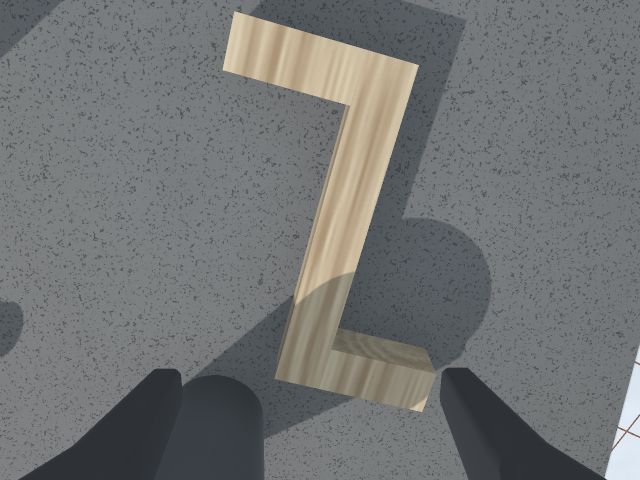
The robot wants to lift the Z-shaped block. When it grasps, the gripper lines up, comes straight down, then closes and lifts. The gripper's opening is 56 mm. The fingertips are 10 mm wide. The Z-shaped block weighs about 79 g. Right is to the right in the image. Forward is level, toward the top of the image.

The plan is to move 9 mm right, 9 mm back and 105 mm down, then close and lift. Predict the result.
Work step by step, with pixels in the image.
Open fingertips: (267, 262) and (398, 262)
Their height above the table: 28 mm
Way in: clear.
Between the pads: nothing. They close 4 mm short of it.
Answer: The fingers miss it, and close on air.

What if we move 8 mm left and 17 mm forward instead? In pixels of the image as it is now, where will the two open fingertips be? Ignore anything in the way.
(134, 317) and (405, 316)

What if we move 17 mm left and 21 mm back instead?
(113, 469) and (358, 467)
